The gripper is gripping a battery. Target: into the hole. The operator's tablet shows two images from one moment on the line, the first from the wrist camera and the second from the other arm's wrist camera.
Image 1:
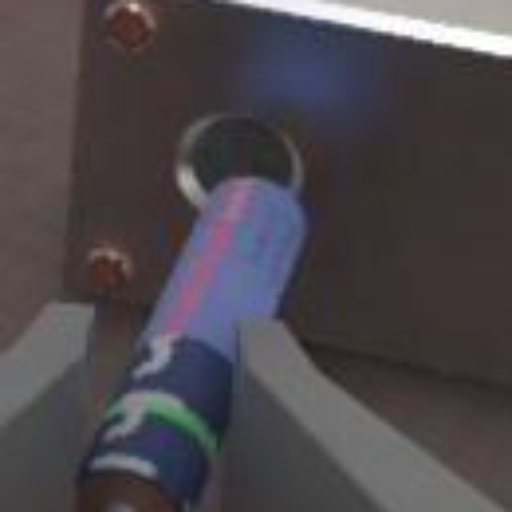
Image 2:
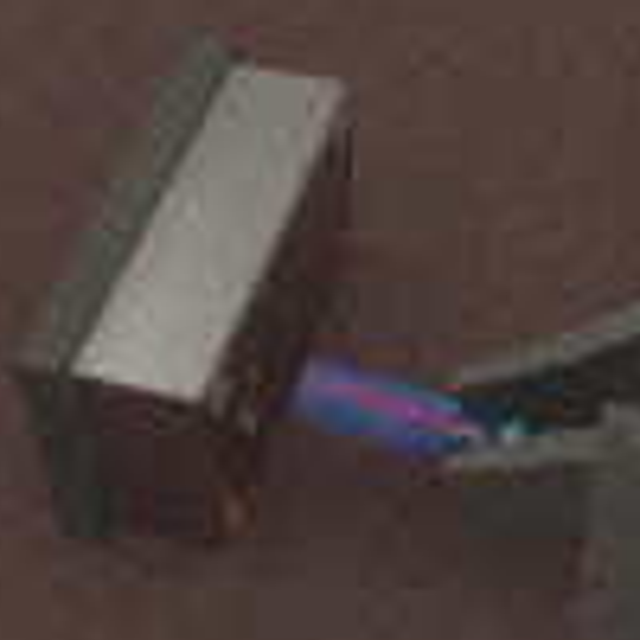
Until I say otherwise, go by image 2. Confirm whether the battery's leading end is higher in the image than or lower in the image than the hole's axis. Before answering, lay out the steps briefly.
Tip at (303, 390), hole at (253, 394)
Gap along the axis ≈ 7.5 mm
Pushed straight in, it lands at (261, 380)
Its miss has a component of 14.8 px up in the image
Scale that way ≈ 6.04 px/mm
Offset = 14.8 / 6.04 = 2.5 mm
So: Higher

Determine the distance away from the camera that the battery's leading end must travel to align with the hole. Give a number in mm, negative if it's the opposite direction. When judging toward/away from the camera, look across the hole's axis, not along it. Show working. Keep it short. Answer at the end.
Image 2: tip at (303, 390), hole at (253, 394)
Image 1: tip at (255, 217), hole at (238, 169)
Let g be the gap along the axis, d the offset away from image 2's camera, and s the offset downward in image 2
s ≈ -2.4 mm
In image 2 it looks 7.9 mm out along the axis: 0.97 g + 0.26 d = 7.9
In image 1 it looks 3.5 mm across the axis (right is positive): 0.77 d - 0.64 s = 3.5
Solving: g = 7.5 mm, d = 2.6 mm
So: -2.6

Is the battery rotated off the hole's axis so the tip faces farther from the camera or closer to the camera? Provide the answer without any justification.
Closer
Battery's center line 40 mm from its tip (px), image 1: (139, 484)
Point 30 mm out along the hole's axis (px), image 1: (170, 329)
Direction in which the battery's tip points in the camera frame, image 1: [0.29, -0.61, 0.74]
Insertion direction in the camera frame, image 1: [0.24, -0.55, 0.80]
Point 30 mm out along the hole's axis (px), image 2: (429, 433)
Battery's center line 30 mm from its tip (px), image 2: (477, 443)
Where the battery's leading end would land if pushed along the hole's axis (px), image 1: (270, 181)
